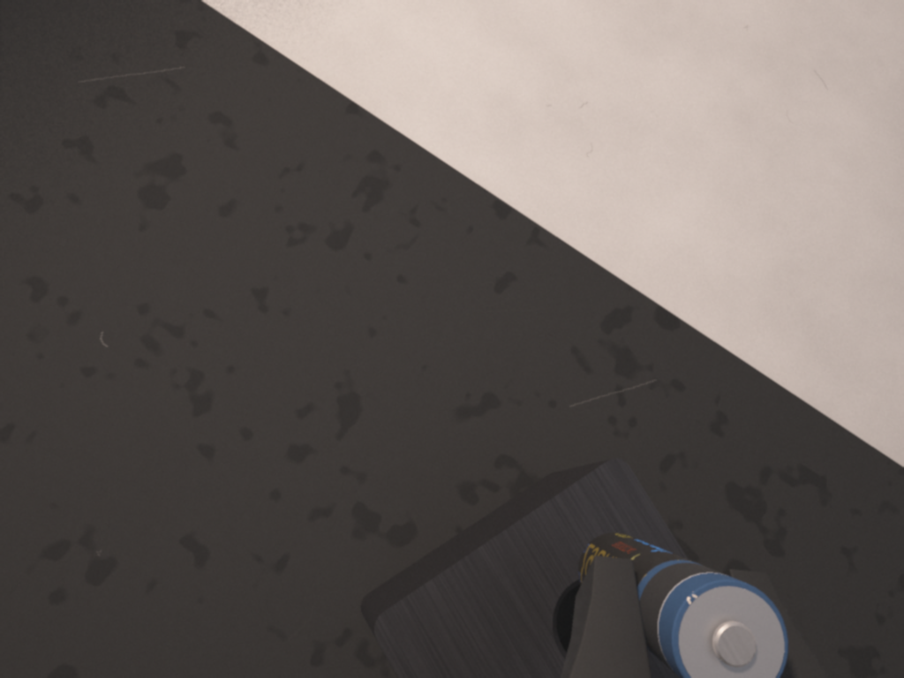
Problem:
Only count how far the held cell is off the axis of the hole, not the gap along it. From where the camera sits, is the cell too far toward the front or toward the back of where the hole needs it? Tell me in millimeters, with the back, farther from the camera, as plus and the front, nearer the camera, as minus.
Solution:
-4 mm

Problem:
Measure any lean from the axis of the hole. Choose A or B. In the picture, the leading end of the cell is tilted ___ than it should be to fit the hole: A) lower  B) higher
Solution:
B

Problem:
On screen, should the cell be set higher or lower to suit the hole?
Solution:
lower

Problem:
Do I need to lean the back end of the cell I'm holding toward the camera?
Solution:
No.
